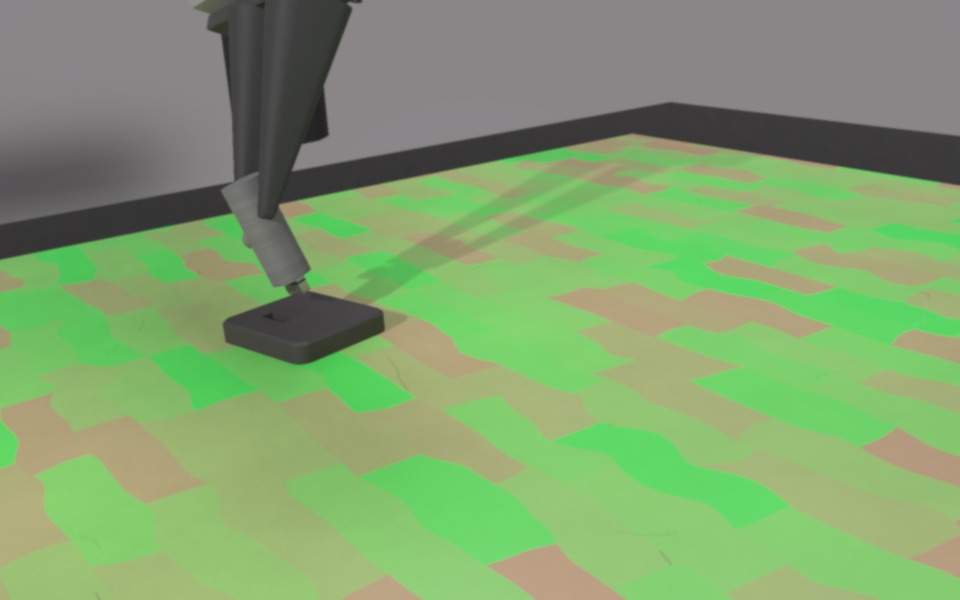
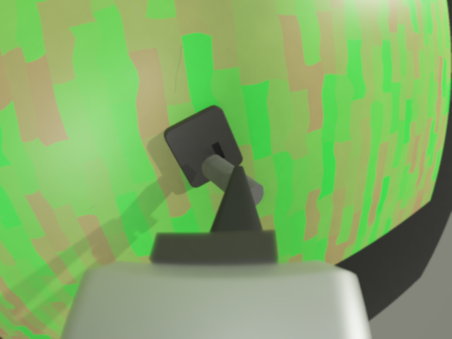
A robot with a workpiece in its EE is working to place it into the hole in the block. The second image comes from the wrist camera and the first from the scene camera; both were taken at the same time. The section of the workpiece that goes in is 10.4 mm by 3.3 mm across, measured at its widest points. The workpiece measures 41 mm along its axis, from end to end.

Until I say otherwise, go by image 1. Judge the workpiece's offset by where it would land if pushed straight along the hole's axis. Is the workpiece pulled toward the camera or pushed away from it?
pushed
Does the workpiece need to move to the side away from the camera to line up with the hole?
No
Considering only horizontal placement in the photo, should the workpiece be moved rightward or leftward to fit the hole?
It should be moved leftward.
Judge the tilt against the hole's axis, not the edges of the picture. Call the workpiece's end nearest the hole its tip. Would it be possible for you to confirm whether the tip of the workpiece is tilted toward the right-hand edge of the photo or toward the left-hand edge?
It is tilted toward the right-hand edge.
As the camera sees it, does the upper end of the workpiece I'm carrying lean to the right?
No
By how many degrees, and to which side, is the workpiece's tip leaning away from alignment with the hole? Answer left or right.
20 degrees, right
